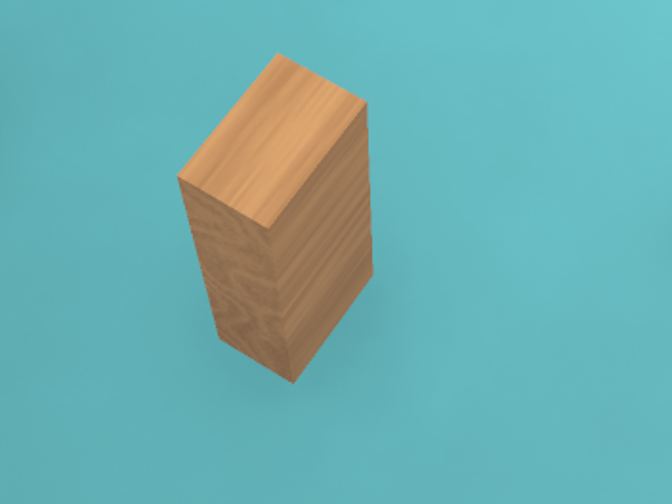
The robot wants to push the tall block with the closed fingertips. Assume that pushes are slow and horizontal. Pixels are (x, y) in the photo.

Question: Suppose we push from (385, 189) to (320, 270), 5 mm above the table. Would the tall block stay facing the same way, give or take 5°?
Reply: Yes
